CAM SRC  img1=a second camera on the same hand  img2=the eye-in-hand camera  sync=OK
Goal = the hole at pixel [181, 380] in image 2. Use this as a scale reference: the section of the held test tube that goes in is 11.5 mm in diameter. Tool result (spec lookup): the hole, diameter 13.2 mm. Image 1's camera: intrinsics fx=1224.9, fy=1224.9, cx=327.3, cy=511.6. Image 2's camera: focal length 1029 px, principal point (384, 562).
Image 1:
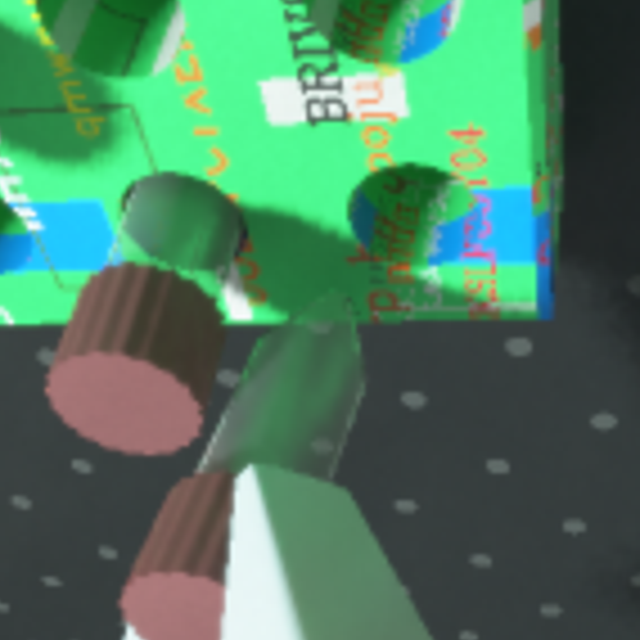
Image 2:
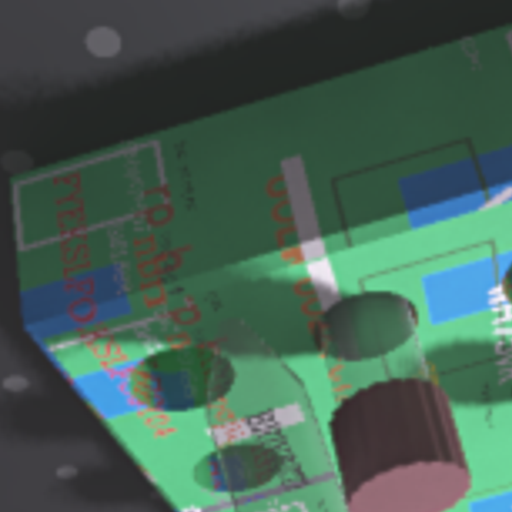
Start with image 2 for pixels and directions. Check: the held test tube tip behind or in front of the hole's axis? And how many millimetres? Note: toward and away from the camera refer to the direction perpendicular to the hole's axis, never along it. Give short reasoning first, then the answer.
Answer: Image 2: leading end at (230, 324), hole at (181, 380)
Image 1: leading end at (336, 301), hole at (414, 217)
Let g be the gap along the axis, d the offset away from image 2's camera, and s the offset to the right in image 2
s ≈ 6.7 mm
In image 2 it looks -5.5 mm out along the axis: 0.81 g + 0.59 d - 0.02 s = -5.5
In image 1 it looks 9.6 mm out along the axis: 0.68 g - 0.74 d + 0.02 s = 9.6
Solving: g = 1.6 mm, d = -11.3 mm
=> 11.3 mm in front

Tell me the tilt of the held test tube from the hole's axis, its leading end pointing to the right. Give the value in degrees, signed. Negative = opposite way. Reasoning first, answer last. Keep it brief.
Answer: Leading end at (230, 324)
20 mm back along its center line: (281, 478)
If it were straight, that would be at (259, 474)
The difference has a component of 21.8 px to the right
At about 9.4 px/mm, that's 21.8 / 9.4 = 2.3 mm
Its tail end leans asin(2.3 / 20) = 7° that way, so its leading end points to the left
=> -7

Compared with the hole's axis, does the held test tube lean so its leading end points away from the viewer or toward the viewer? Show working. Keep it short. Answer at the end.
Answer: Leading end at (230, 324)
20 mm back along its center line: (281, 478)
If it were straight, that would be at (259, 474)
The difference has a component of 9.4 px away from the viewer
At about 4.74 px/mm, that's 9.4 / 4.74 = 2.0 mm
Its tail end leans asin(2.0 / 20) = 6° that way, so its leading end points toward the viewer
=> Toward

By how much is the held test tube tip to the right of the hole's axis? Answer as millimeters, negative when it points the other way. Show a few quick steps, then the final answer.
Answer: Leading end at (230, 324), hole at (181, 380)
Gap along the axis ≈ 1.7 mm
Pushed straight in, it lands at (228, 313)
Its miss has a component of 57.1 px to the right
Scale that way ≈ 8.49 px/mm
Offset = 57.1 / 8.49 = 6.7 mm
=> 6.7
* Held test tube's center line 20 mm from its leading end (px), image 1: (281, 436)
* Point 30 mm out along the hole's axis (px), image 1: (372, 465)
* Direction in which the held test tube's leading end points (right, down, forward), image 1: [0.26, -0.74, 0.62]
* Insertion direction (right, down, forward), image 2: [-0.21, -0.89, 0.41]
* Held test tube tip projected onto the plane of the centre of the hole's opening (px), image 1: (339, 290)

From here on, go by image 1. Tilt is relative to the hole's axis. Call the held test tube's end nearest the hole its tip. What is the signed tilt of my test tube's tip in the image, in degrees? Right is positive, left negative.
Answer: 7°

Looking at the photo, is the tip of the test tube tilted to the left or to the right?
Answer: To the right.
